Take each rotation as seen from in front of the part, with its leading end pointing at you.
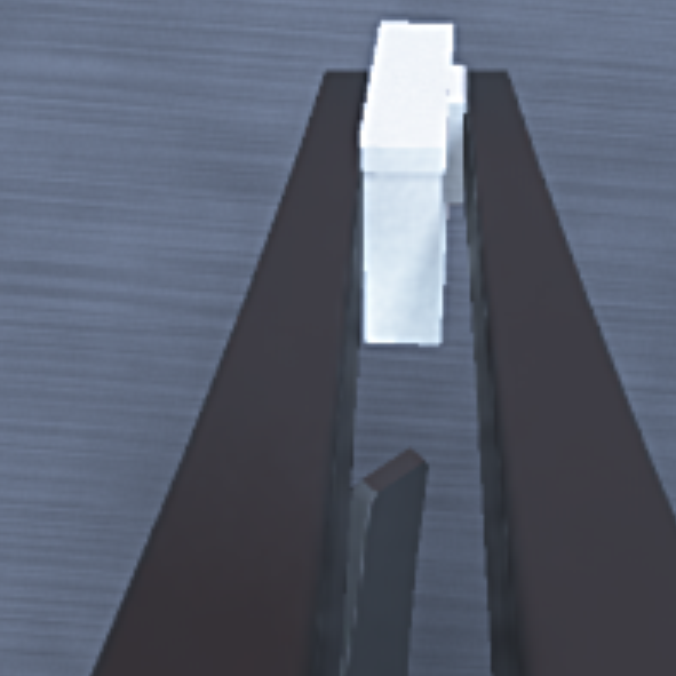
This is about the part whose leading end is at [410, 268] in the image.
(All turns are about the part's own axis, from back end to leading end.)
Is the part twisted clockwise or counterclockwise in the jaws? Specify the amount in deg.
Counterclockwise, 3°
